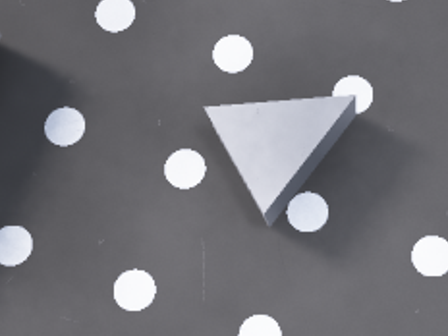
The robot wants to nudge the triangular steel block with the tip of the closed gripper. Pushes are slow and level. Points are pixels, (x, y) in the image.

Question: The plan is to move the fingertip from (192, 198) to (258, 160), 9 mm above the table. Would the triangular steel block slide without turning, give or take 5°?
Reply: Yes
